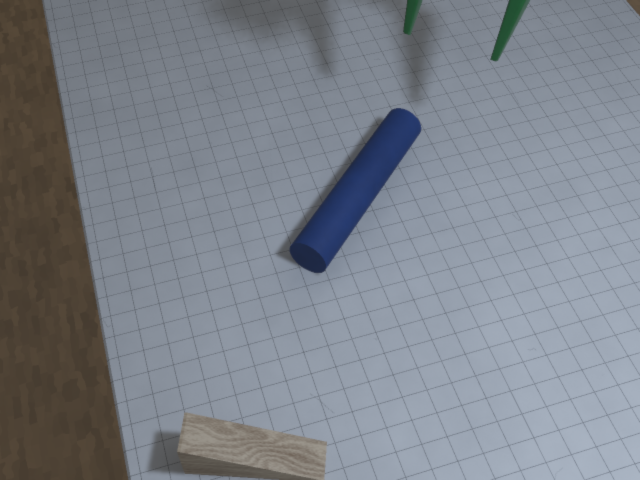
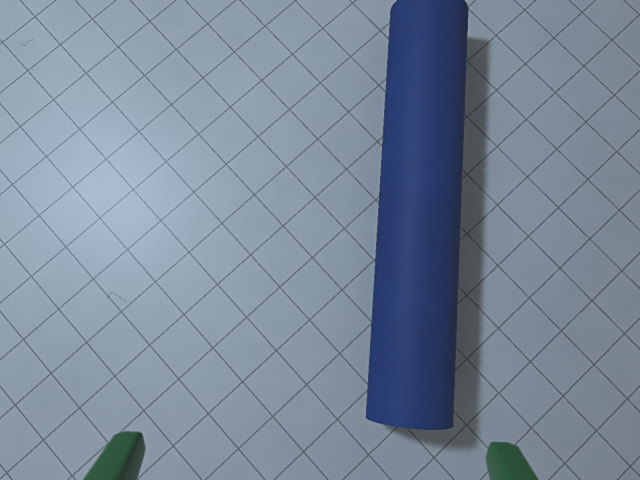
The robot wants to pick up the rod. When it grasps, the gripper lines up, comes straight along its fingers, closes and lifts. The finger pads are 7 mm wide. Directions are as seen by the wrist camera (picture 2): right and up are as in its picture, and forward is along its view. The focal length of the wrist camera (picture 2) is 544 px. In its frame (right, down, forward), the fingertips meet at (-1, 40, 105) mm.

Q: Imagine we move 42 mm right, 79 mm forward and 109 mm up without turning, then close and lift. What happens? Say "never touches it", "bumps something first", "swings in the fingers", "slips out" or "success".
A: never touches it

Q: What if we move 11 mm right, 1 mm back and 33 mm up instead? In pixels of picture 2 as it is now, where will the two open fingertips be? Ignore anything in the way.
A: (198, 269) and (544, 278)

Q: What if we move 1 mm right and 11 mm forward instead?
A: (166, 422) and (476, 431)
